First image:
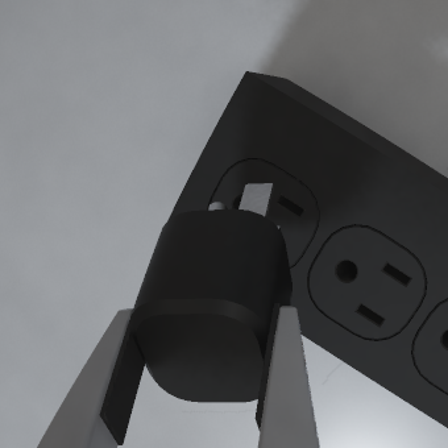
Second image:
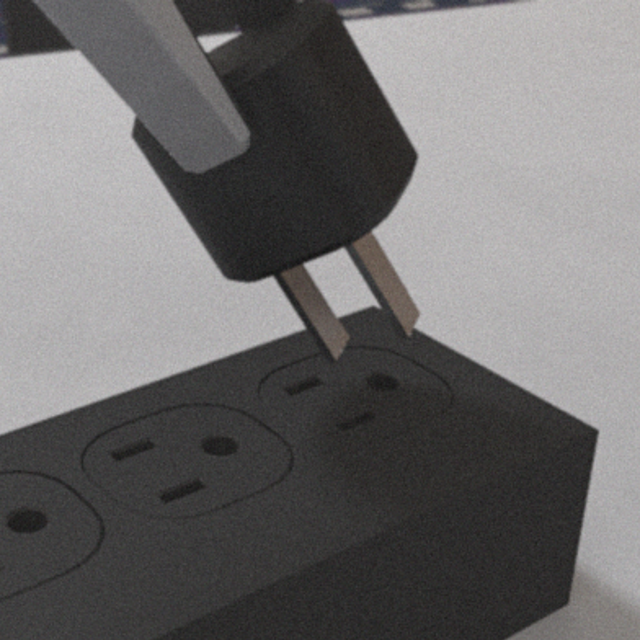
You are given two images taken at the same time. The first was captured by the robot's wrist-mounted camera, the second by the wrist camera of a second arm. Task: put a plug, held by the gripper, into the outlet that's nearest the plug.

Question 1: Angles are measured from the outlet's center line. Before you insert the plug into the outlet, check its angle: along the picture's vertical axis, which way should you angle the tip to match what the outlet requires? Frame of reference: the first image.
Down
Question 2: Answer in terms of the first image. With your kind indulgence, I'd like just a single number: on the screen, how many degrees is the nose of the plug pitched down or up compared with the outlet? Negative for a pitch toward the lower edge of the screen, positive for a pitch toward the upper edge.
+32°
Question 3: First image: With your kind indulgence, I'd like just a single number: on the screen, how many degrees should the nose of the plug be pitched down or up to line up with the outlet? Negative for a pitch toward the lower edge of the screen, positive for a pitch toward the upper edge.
-32°
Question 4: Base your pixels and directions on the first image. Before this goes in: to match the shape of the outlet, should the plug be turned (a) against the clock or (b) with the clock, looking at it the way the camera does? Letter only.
b
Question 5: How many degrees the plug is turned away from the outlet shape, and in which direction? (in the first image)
30° counterclockwise
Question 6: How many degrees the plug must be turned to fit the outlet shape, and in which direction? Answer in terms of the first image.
30° clockwise
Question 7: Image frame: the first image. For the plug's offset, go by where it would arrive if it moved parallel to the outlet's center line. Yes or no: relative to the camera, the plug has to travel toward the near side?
No
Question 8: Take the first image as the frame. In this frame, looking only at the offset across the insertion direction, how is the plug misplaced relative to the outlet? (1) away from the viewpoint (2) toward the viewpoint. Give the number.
2
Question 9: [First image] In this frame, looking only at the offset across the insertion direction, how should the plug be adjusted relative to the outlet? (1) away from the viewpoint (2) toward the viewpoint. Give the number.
1
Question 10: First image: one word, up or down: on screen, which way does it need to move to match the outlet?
down
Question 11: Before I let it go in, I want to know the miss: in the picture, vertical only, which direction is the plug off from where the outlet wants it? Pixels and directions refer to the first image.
Up
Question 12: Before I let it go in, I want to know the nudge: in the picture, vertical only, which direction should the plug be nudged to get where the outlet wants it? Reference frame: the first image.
Down
